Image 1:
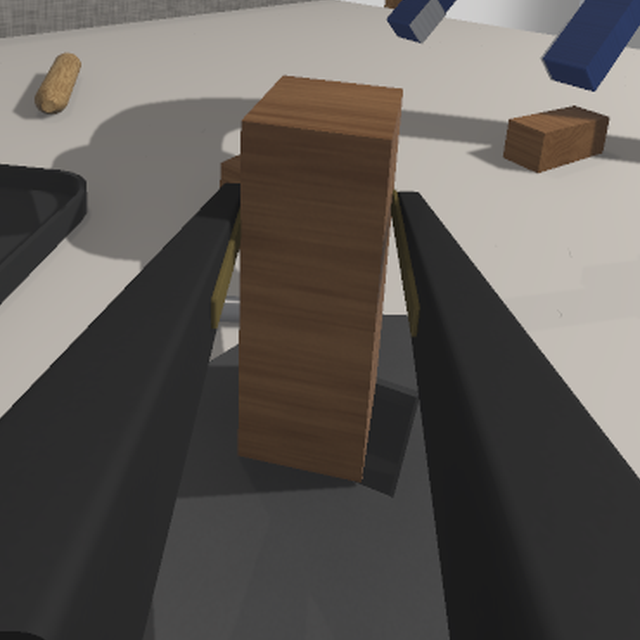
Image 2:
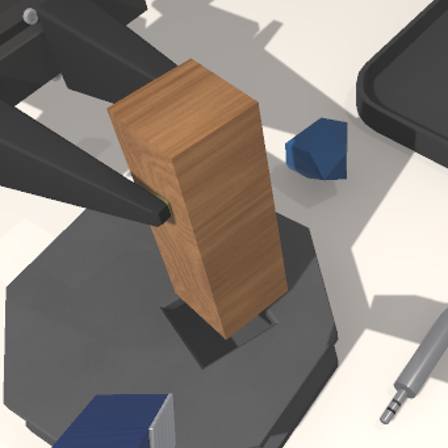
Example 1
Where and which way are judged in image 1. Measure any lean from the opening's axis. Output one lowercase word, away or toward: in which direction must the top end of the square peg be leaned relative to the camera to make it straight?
away
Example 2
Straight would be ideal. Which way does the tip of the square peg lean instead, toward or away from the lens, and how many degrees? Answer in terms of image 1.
Away from the lens, 3.7°
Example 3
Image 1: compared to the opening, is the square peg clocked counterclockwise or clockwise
counterclockwise
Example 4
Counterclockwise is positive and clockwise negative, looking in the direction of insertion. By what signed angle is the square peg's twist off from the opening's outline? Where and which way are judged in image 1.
+9.3°
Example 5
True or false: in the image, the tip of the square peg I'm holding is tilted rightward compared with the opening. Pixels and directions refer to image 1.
True
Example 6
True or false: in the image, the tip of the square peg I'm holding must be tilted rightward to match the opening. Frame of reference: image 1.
False
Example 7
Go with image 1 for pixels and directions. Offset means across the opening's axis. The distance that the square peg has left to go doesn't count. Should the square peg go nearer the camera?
No
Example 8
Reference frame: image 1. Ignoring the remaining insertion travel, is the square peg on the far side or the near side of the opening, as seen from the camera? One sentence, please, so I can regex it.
It is on the near side.
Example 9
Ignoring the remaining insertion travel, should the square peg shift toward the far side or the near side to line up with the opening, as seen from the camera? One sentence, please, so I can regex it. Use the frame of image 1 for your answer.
It should shift toward the far side.
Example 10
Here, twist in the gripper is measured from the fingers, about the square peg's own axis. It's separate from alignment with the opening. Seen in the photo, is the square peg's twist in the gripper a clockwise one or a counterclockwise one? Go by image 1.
It's a clockwise twist.
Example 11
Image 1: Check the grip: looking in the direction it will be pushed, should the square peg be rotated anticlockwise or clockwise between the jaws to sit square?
It should be rotated anticlockwise between the jaws.
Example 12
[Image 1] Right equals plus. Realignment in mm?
8.6 mm
